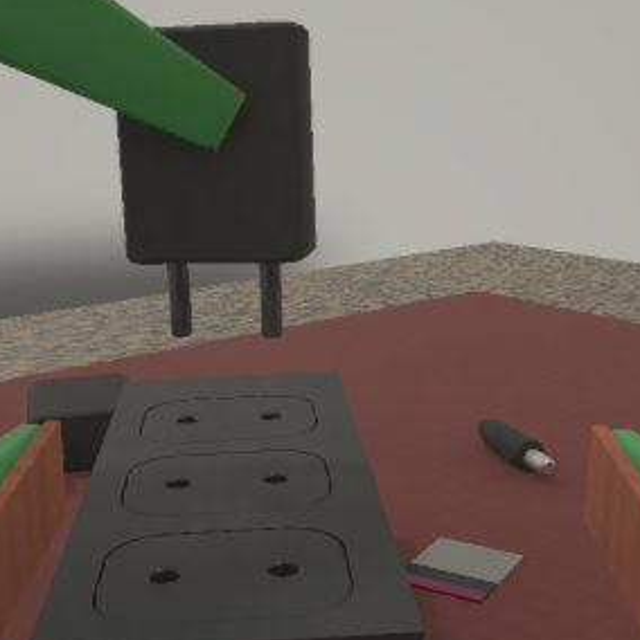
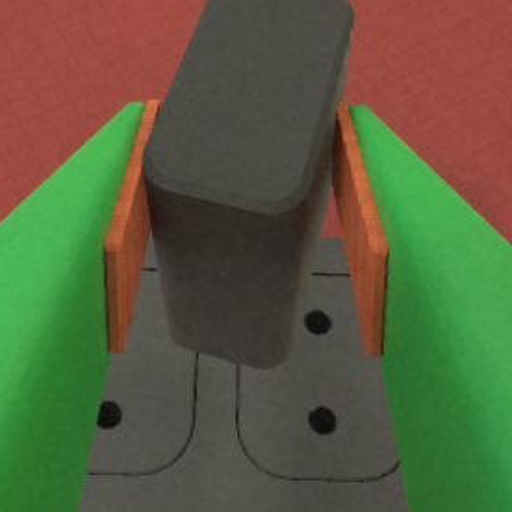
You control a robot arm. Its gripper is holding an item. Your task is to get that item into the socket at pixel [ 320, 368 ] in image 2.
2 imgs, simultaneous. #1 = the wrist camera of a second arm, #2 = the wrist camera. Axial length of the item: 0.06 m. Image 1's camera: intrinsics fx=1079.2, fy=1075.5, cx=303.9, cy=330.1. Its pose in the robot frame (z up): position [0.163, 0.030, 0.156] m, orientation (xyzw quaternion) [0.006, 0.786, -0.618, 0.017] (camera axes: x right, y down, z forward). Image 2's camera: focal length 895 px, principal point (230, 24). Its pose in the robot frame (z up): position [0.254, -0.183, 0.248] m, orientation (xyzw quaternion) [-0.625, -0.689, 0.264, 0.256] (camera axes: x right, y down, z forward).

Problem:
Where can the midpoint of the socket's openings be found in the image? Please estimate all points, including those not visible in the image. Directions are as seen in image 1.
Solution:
(227, 480)
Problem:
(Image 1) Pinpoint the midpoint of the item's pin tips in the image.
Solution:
(227, 336)
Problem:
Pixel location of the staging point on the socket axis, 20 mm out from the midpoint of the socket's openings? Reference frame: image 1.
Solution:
(221, 382)
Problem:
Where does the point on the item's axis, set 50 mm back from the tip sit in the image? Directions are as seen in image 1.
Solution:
(213, 83)
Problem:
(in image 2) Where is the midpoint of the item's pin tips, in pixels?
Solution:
(251, 300)
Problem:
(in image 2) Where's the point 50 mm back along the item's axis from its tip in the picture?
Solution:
(254, 125)
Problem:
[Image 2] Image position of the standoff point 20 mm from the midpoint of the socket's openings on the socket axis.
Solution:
(331, 322)
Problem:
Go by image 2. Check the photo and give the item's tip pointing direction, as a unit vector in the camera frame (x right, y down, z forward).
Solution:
[0.01, 0.68, 0.73]
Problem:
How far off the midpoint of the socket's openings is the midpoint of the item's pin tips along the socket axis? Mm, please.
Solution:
26 mm
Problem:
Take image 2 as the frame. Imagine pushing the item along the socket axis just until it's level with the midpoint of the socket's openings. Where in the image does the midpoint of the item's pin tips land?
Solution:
(246, 360)
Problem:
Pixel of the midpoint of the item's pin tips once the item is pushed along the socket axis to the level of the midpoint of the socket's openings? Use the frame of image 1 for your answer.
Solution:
(233, 455)
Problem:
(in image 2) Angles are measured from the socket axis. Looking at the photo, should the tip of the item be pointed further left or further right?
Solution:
It should be pointed further left.
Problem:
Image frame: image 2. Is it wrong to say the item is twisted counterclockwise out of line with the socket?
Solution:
Yes
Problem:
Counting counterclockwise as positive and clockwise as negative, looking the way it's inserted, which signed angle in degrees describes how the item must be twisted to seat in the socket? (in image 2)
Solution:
15°
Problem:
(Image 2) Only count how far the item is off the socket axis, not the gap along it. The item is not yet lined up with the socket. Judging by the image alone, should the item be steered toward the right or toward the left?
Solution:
Toward the right
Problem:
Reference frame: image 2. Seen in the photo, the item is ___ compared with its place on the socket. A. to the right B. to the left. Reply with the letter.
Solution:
B
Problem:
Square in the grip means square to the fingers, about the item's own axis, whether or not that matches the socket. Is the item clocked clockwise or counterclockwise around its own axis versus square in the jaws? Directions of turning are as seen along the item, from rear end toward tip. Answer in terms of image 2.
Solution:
Clockwise
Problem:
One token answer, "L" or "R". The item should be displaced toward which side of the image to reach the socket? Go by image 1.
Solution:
L
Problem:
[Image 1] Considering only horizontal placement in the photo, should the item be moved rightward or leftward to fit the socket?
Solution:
It should be moved leftward.
